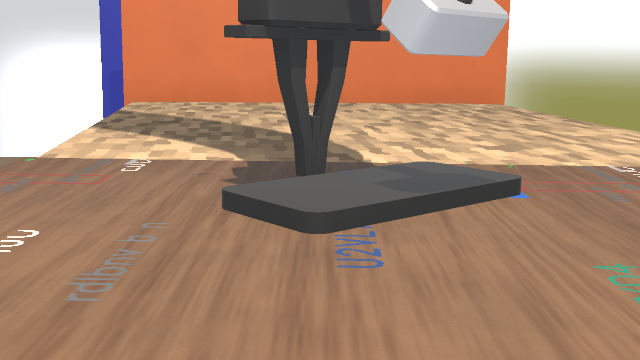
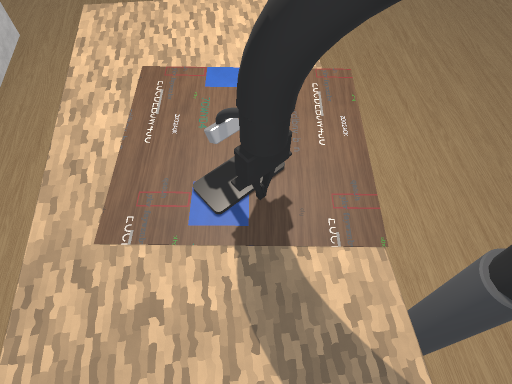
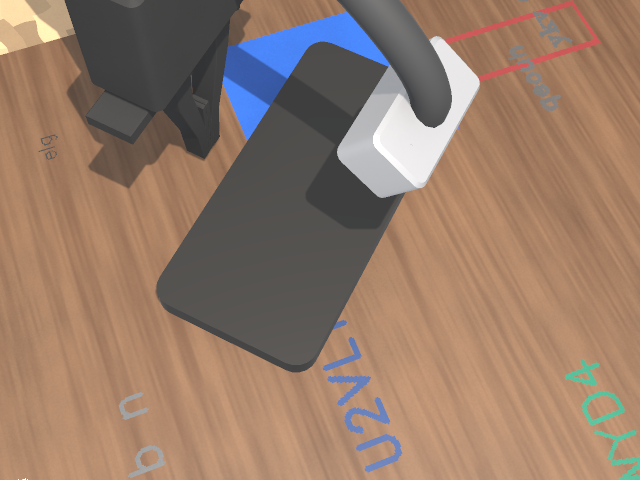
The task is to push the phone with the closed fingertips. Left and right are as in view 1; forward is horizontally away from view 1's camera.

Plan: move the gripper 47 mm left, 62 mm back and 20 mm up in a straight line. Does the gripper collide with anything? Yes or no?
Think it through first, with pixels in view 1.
Path of the gripper's tip: (310, 175) to (206, 154)
Height above the table: 5 mm to 24 mm
Nothing is in the way.
Answer: No
